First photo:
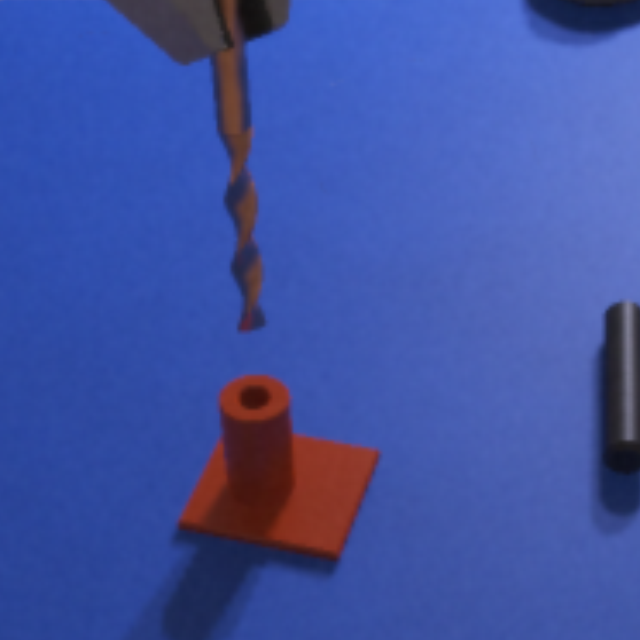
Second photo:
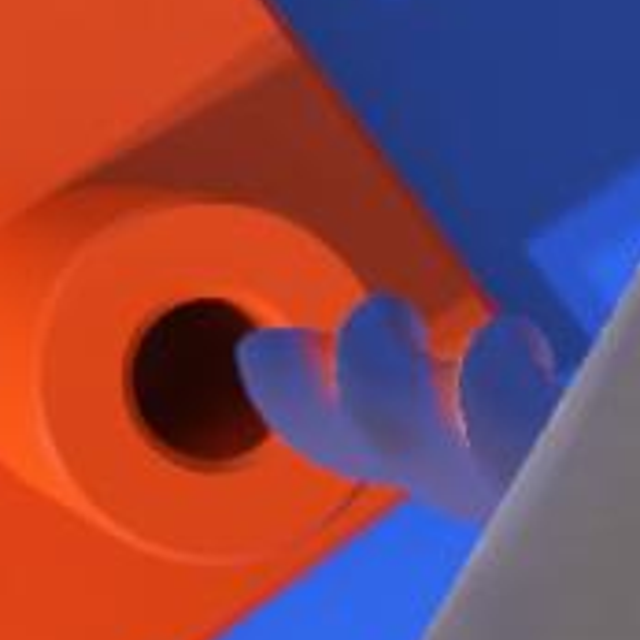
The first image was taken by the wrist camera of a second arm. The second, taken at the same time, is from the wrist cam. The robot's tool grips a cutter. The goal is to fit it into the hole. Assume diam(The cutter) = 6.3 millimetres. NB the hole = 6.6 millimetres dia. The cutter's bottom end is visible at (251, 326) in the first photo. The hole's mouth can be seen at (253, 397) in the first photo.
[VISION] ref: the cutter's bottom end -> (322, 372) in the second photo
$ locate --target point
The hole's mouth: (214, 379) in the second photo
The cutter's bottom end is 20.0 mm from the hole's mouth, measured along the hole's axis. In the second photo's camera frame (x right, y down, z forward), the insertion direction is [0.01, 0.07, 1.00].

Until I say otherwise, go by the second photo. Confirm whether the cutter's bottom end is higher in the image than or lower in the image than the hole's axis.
Higher
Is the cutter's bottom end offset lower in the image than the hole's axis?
No
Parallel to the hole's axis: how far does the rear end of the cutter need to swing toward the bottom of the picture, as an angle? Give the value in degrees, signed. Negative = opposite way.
0
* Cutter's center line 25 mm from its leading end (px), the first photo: (242, 223)
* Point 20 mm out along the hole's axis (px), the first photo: (247, 322)
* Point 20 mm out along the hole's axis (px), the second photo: (322, 415)
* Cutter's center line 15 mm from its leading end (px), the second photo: (424, 400)
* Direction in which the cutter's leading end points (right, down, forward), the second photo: [0.01, 0.07, 1.00]
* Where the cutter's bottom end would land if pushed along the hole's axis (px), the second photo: (215, 342)
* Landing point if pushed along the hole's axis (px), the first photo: (258, 401)
